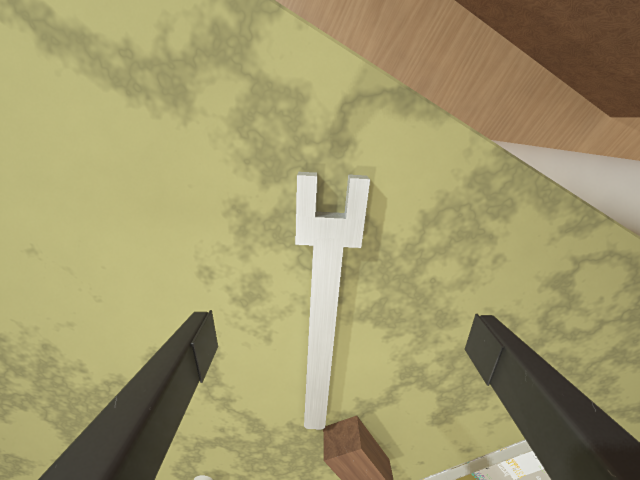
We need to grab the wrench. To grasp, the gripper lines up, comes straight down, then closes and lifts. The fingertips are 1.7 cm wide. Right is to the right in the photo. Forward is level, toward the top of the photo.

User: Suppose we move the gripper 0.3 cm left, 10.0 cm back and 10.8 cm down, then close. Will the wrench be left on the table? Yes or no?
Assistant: No
